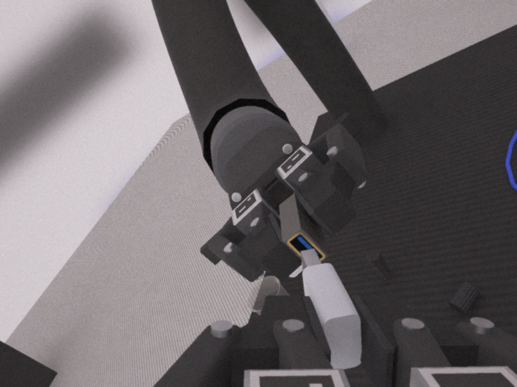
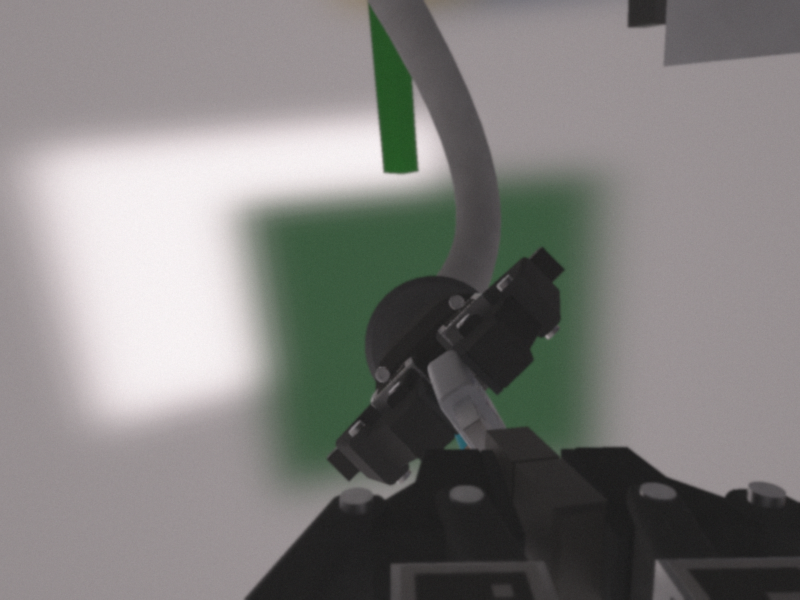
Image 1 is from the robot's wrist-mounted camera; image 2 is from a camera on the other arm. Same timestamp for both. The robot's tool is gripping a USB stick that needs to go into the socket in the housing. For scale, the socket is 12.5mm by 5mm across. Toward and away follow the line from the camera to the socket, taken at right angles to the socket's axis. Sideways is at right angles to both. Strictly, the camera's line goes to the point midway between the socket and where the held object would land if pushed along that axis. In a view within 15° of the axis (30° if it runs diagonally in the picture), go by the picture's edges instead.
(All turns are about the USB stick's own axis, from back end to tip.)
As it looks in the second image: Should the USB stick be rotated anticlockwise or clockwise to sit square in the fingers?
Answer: Anticlockwise
